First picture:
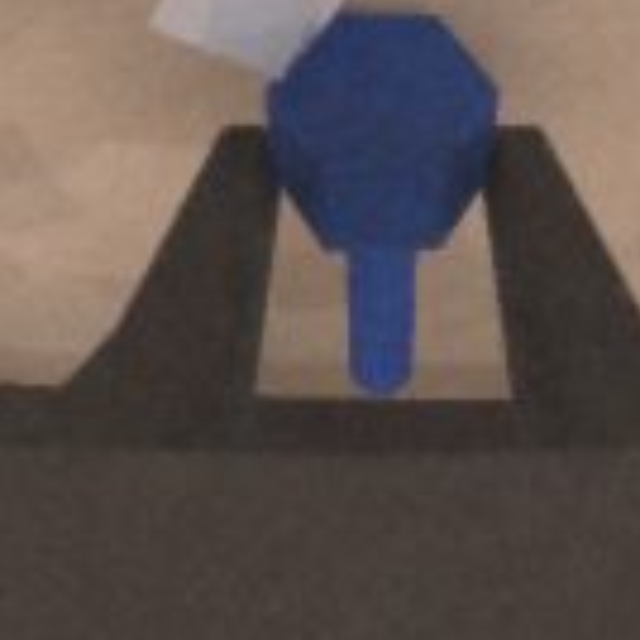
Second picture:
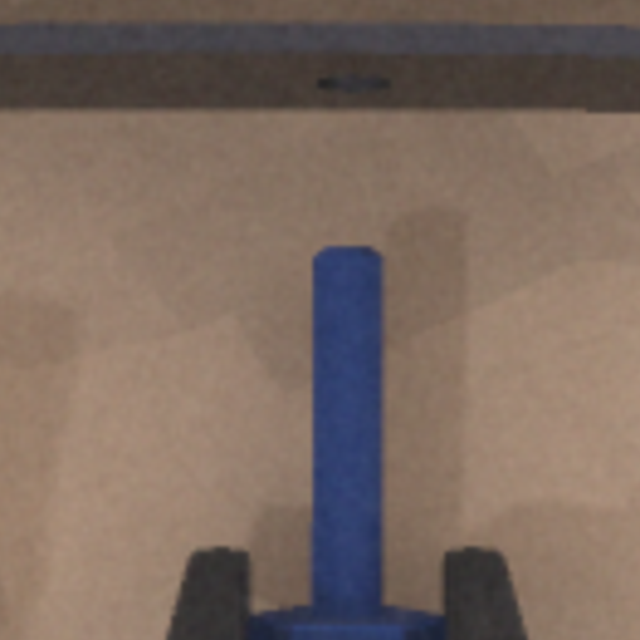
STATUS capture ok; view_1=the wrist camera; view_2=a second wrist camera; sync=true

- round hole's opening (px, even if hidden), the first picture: (378, 486)
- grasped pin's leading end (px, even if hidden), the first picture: (381, 371)
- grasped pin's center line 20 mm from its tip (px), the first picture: (381, 271)
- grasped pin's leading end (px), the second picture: (348, 248)
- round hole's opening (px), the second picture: (353, 83)
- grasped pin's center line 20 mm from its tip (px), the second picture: (347, 452)
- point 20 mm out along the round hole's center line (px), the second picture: (353, 292)
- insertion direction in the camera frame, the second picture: [0.00, -0.99, 0.13]
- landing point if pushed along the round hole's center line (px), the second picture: (348, 99)
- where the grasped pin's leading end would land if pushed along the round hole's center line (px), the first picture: (381, 433)

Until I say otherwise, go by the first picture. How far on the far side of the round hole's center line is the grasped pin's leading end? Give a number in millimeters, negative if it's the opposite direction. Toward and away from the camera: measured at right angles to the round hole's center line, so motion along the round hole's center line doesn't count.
7

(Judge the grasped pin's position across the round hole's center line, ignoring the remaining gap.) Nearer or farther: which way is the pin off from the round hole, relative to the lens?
Farther

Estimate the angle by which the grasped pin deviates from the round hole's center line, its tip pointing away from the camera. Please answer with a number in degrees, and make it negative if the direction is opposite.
-1

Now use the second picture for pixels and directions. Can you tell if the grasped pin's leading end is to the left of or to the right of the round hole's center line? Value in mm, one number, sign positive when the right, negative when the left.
0

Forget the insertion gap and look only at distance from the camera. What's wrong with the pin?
Too far from the camera.

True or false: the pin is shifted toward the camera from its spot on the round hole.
False
